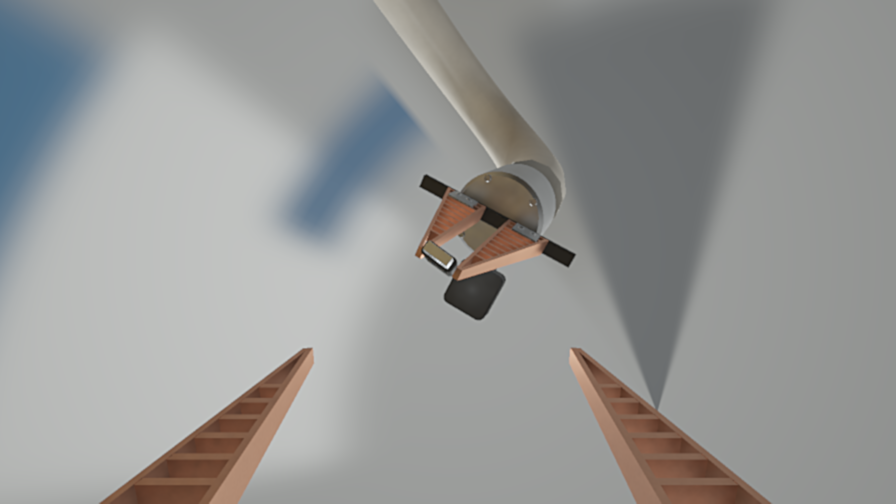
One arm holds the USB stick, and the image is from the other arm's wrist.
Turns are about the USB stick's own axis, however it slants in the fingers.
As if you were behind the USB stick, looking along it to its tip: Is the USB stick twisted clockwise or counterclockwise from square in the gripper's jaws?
counterclockwise
